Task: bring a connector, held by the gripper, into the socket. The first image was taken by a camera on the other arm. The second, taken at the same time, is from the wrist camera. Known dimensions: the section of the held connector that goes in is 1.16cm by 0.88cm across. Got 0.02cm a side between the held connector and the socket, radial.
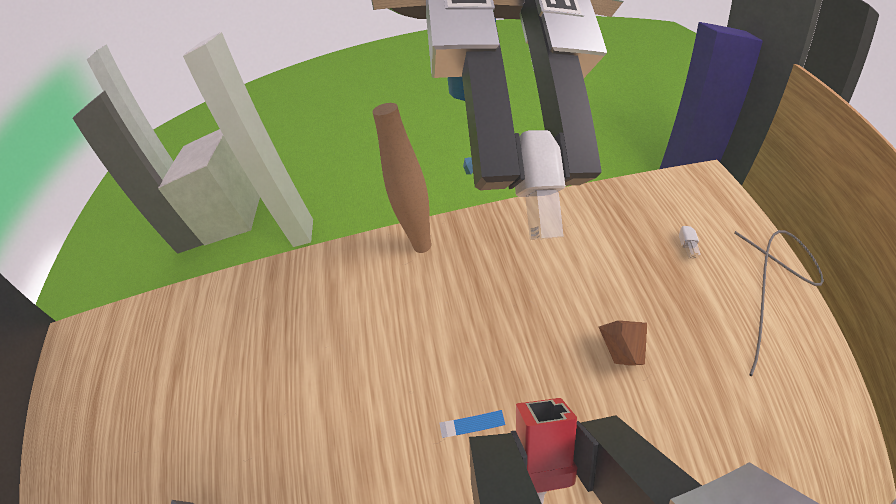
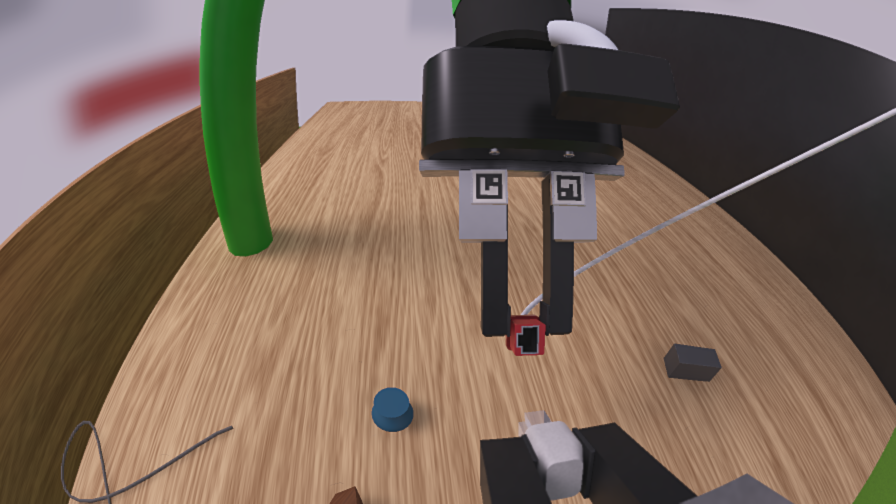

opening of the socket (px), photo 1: (545, 410)
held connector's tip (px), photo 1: (545, 238)
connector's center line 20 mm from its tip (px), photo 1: (538, 177)
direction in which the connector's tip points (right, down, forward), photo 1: [0.09, 1.00, 0.00]
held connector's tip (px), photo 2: (534, 426)
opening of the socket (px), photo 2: (530, 339)
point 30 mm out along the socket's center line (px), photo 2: (545, 355)
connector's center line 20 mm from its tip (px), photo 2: (549, 454)
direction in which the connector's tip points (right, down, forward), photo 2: [0.00, 0.06, 1.00]
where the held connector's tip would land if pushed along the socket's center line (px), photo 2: (514, 382)
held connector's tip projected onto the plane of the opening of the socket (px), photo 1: (547, 382)

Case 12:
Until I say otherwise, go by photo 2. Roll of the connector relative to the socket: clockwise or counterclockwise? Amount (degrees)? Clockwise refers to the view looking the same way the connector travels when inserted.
4° counterclockwise

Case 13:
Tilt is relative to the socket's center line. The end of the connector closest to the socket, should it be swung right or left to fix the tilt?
It should be swung right.

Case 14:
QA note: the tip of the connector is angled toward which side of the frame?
Left

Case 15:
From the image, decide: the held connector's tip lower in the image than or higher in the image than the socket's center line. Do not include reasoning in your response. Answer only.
lower

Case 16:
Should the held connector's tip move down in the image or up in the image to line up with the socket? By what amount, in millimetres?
21 mm up

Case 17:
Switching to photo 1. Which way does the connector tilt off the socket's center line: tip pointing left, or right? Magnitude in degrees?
2° right

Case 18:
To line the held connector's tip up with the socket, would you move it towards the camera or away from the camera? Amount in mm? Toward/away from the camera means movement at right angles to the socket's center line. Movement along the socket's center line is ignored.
22 mm towards

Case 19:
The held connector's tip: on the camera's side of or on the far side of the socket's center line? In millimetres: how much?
22 mm to the far side
